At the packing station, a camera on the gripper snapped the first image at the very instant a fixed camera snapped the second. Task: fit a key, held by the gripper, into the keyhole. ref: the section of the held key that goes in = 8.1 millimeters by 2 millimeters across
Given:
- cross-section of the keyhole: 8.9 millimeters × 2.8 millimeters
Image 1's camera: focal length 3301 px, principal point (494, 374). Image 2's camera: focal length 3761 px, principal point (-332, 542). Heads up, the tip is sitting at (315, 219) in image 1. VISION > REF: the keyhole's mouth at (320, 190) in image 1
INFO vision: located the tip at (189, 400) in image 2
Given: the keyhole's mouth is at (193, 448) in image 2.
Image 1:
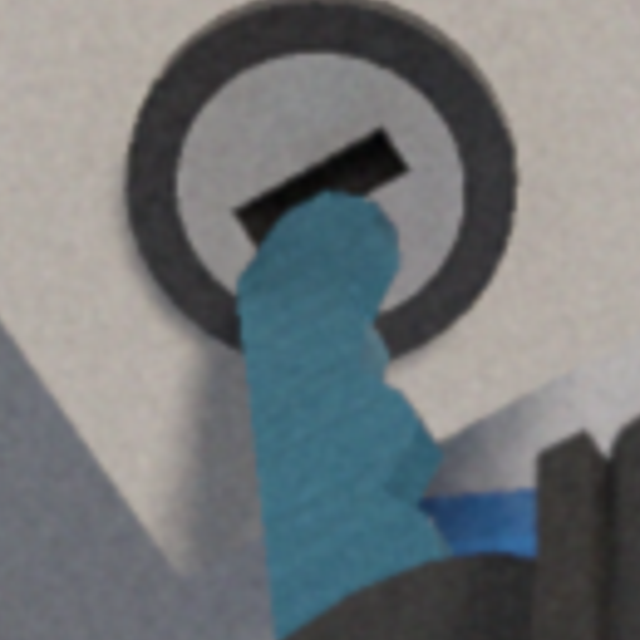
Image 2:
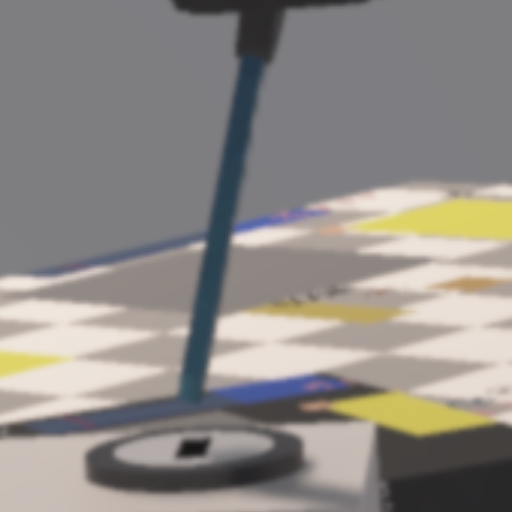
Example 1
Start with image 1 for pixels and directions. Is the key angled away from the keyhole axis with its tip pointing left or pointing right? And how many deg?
left, 10 degrees
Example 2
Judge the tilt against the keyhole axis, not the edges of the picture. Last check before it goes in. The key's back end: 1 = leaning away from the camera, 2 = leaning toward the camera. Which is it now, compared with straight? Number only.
1
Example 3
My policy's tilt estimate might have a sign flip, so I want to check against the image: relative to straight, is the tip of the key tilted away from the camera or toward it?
The tip is tilted toward the camera.
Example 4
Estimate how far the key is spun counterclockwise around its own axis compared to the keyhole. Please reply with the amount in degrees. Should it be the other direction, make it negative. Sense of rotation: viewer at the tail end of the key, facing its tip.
0
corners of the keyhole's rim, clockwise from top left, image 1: (229, 210), (382, 124), (412, 171), (259, 255)
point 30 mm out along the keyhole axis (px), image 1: (271, 441)
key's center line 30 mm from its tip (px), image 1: (372, 609)
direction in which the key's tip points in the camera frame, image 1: [-0.12, -0.57, 0.82]
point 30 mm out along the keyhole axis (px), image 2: (171, 112)
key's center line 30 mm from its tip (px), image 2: (253, 65)
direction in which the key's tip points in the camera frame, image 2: [-0.15, 0.96, 0.25]
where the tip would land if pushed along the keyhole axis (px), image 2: (192, 448)
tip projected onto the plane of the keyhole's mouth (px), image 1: (321, 188)
